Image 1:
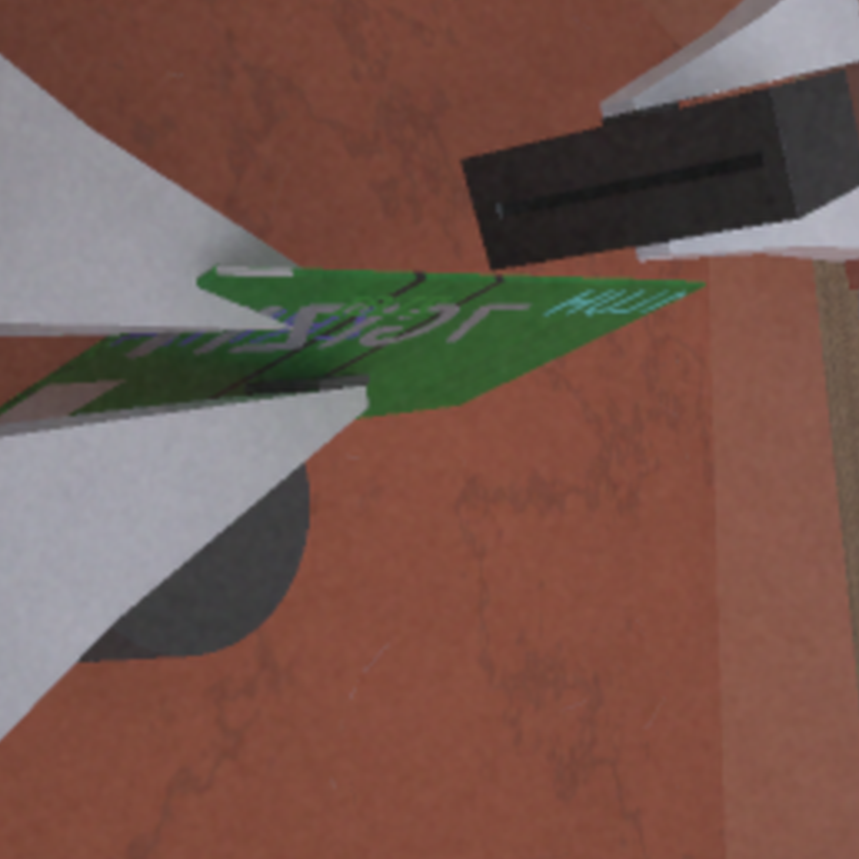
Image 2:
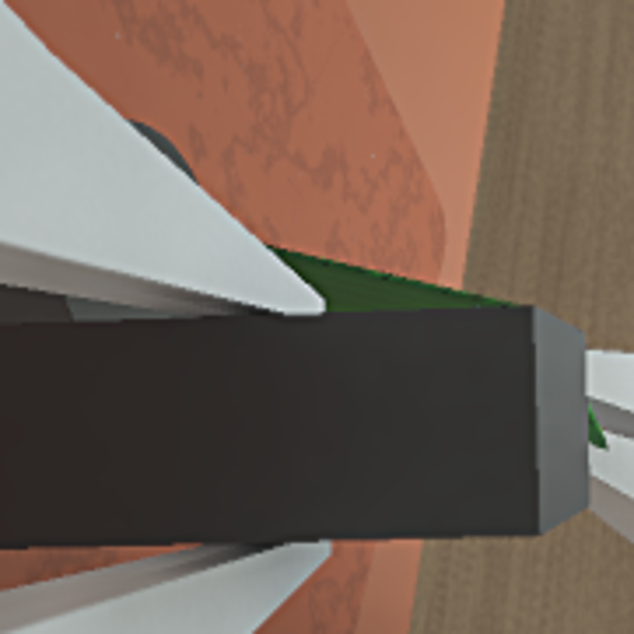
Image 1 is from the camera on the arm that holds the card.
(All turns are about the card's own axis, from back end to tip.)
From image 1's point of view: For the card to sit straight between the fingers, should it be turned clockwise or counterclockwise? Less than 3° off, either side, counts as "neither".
clockwise
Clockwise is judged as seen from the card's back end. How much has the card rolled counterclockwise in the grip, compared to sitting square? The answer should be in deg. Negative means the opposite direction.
19
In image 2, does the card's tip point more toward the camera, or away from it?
toward
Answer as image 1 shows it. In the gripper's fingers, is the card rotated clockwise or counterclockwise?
counterclockwise
